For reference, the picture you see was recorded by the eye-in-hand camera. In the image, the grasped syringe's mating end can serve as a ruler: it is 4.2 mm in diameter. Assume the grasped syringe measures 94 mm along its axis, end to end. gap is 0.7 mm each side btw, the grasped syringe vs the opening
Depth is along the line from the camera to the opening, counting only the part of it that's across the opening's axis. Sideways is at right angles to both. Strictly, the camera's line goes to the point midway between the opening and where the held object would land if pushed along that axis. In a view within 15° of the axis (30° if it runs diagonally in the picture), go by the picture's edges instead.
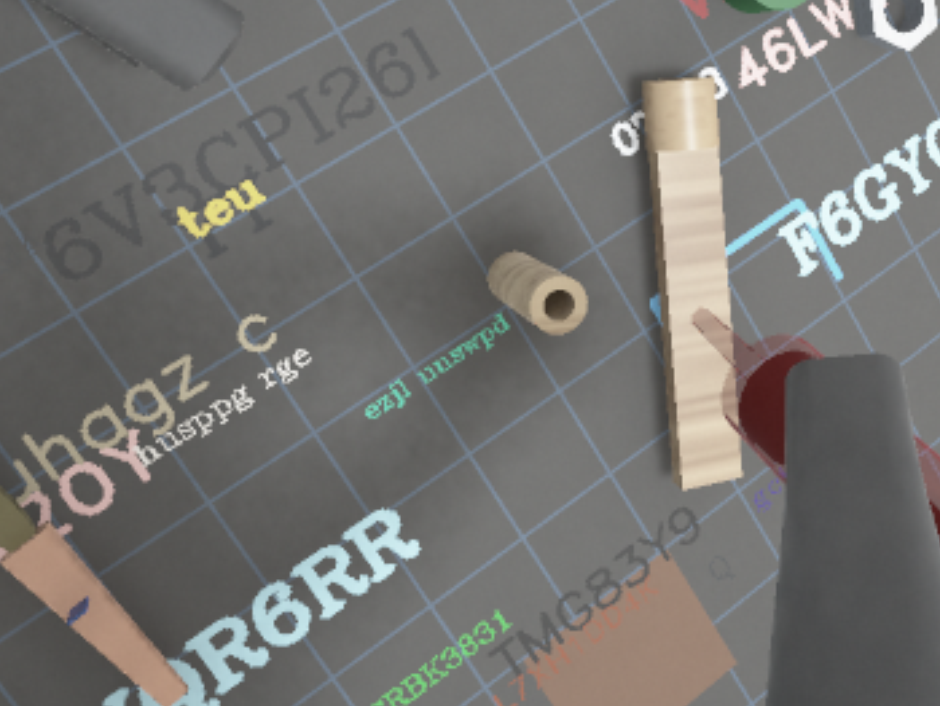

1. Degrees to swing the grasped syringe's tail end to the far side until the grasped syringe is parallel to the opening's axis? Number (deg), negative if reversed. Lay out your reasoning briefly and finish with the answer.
Tip at (700, 317)
20 mm back along its center line: (758, 372)
If it were straight, that would be at (750, 340)
The difference has a component of 24.3 px to the far side
At about 6.18 px/mm, that's 24.3 / 6.18 = 3.9 mm
Its tail end leans asin(3.9 / 20) = 11° that way, so its tip points to the near side
So: -11
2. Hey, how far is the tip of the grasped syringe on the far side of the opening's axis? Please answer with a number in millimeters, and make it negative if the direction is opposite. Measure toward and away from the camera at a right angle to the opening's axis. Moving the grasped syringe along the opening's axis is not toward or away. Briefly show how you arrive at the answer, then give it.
Tip at (700, 317), opening at (559, 305)
Gap along the axis ≈ 29.8 mm
Pushed straight in, it lands at (641, 289)
Its miss has a component of 64.2 px to the far side
Scale that way ≈ 5.33 px/mm
Offset = 64.2 / 5.33 = 12.0 mm
So: +12.0
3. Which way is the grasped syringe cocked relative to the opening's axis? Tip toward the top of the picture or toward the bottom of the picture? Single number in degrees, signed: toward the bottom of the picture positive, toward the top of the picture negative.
-10
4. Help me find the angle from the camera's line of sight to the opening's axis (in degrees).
18
